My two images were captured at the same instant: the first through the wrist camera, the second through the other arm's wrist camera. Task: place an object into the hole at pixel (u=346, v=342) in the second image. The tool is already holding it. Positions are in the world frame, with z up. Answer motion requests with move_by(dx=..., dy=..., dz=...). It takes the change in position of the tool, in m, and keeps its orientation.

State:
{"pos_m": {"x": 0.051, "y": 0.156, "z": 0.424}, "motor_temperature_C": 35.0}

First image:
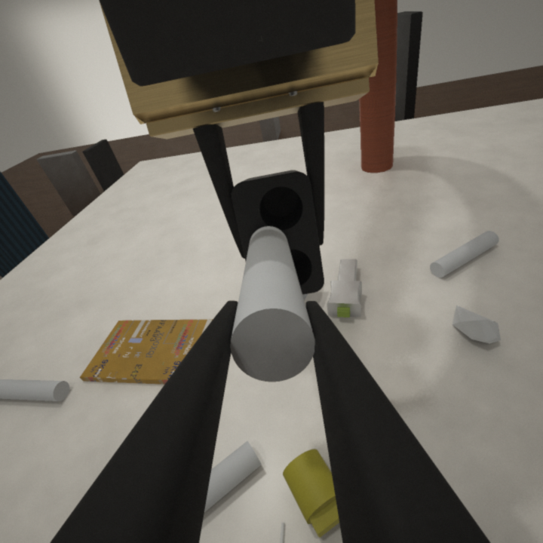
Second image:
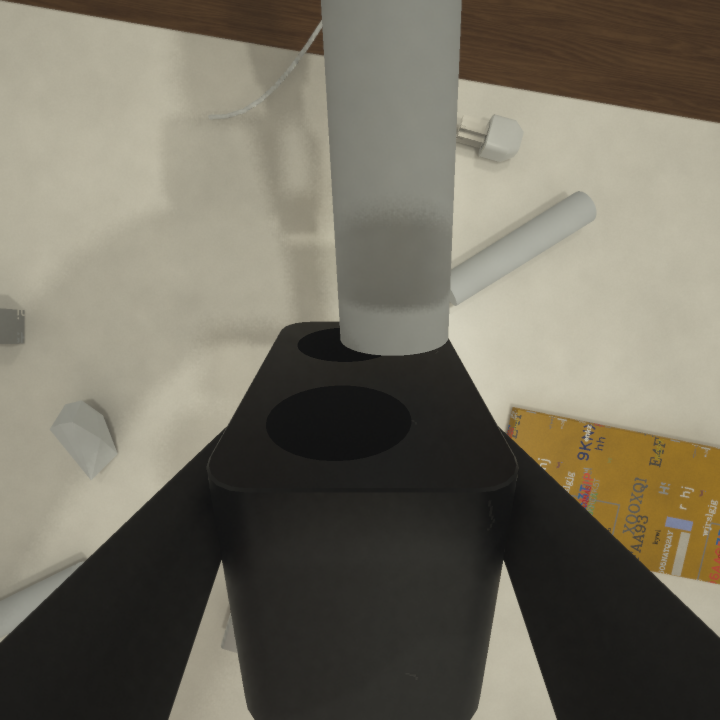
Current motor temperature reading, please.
35.0 C

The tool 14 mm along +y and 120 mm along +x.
move_by(dx=0.120, dy=0.014, dz=0.000)
